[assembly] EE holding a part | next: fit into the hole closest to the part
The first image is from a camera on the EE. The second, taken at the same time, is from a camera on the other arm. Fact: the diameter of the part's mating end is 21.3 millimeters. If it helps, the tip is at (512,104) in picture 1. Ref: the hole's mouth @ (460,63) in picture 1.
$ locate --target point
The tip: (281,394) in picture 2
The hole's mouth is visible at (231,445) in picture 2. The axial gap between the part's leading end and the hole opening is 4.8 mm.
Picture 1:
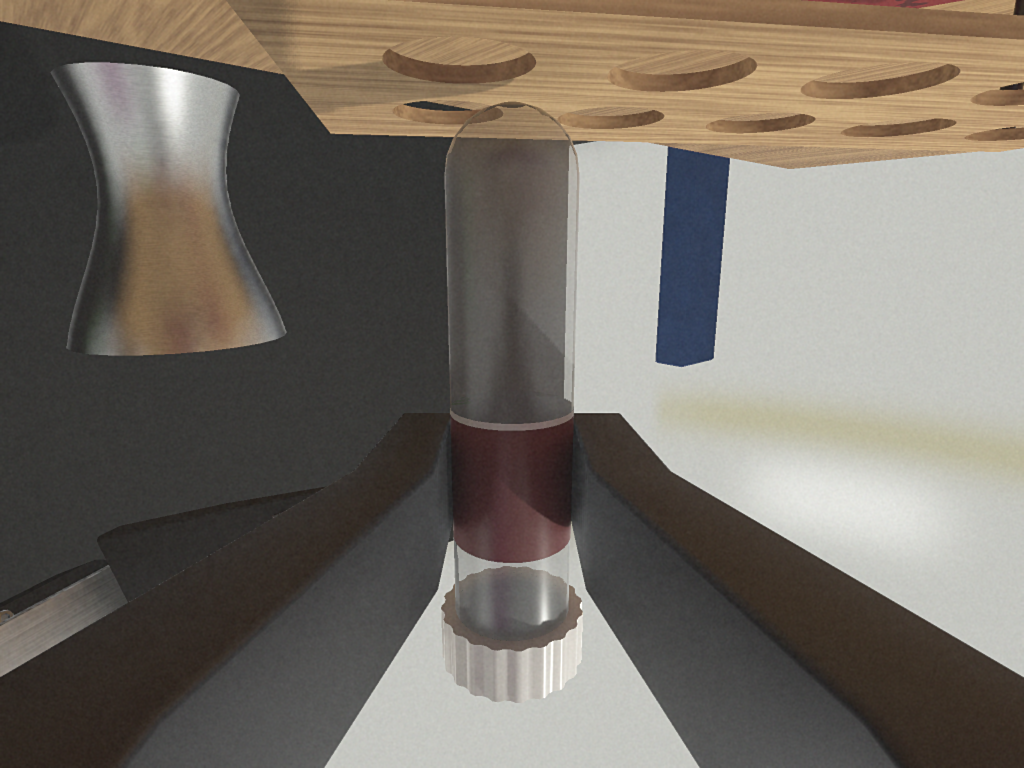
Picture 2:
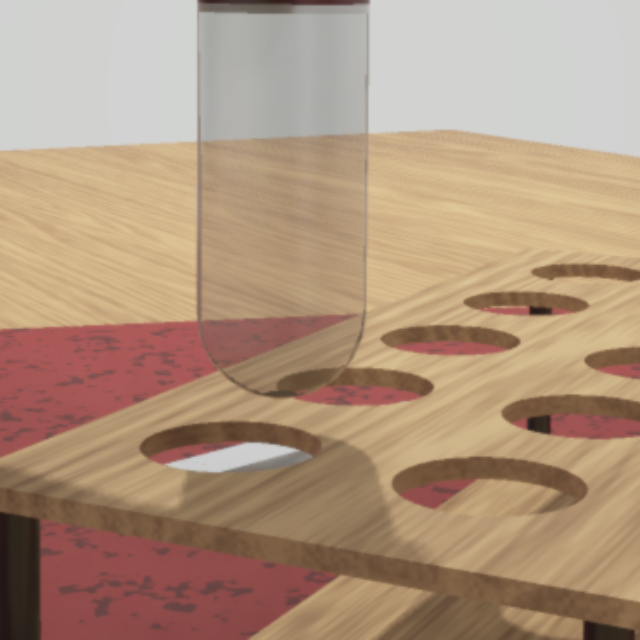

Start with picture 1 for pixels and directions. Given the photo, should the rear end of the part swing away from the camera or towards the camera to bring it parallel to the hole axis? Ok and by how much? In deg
0.0°

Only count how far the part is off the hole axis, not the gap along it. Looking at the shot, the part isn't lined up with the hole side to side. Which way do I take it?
Left

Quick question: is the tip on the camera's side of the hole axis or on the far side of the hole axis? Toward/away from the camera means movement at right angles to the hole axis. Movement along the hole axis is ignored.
Far side
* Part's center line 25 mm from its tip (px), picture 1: (512,270)
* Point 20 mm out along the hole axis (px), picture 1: (462,206)
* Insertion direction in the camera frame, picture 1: [0.00, -0.97, -0.23]
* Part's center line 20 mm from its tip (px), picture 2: (282,236)
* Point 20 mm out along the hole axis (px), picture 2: (231,283)
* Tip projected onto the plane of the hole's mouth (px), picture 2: (281,432)
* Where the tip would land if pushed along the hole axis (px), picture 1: (512,70)
